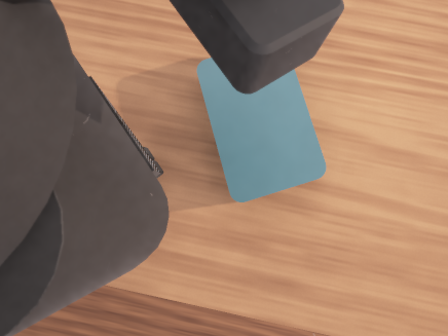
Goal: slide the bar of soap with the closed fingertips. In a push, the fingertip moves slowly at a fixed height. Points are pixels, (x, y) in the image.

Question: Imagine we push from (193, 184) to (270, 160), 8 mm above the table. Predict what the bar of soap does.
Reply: It slides, and turns counterclockwise by about 30° (seen from above).
